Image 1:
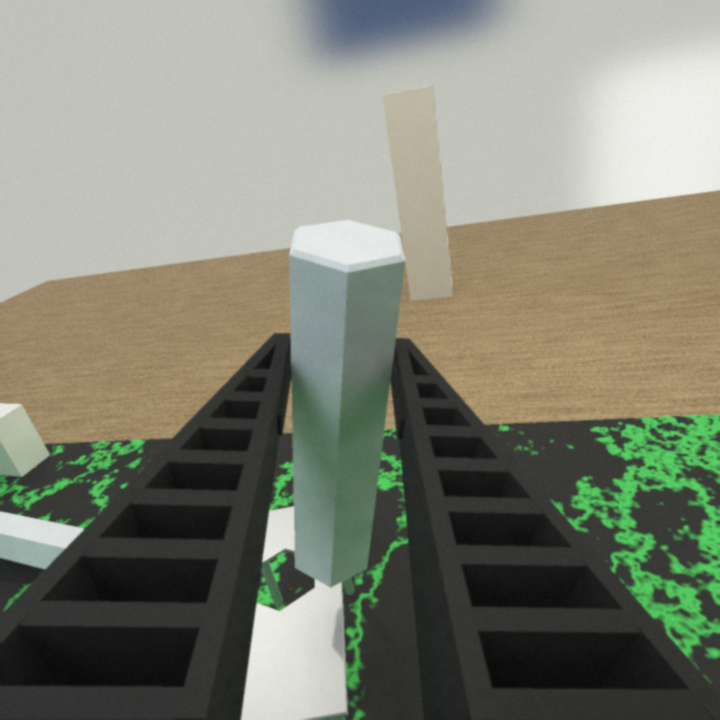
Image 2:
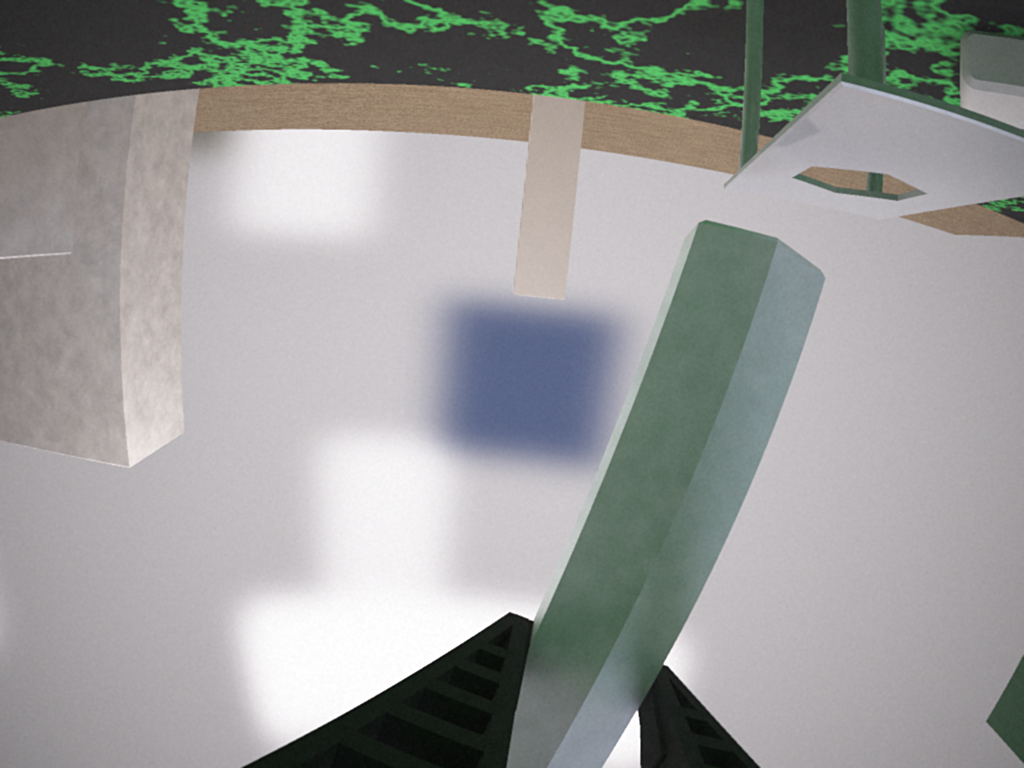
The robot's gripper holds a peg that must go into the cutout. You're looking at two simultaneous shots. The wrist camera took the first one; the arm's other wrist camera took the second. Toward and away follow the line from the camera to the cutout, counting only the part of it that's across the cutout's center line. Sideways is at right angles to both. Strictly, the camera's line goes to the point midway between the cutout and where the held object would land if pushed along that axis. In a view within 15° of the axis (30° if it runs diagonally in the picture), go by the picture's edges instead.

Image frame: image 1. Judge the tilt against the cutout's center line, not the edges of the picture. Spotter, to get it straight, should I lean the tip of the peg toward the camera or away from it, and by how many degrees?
Toward the camera, 13°
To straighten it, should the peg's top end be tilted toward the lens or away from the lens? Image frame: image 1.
Away from the lens, 13 degrees.
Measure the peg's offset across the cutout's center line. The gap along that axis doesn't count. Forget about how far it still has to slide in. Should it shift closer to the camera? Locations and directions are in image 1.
No
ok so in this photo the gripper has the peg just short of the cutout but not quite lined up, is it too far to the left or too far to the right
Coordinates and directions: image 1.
too far to the right
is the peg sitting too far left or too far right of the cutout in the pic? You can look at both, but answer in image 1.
too far right
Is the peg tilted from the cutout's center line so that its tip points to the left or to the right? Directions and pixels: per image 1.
left
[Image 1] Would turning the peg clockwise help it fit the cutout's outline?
No.
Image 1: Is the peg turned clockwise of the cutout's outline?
Yes.
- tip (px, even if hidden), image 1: (331, 551)
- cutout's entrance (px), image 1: (282, 577)
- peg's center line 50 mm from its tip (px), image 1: (336, 461)
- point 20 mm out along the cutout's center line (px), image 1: (270, 543)
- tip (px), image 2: (754, 250)
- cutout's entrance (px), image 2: (858, 184)
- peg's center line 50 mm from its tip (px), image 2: (666, 486)
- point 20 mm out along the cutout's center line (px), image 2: (849, 273)
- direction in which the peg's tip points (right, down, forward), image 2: [0.35, -0.93, -0.10]
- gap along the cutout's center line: 19.6 mm
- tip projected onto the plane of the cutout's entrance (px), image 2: (763, 155)
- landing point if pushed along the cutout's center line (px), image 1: (341, 586)
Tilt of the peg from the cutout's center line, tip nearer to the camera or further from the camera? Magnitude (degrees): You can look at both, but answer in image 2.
further, 13°
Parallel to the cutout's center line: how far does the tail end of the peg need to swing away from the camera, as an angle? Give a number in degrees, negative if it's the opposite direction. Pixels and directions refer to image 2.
13
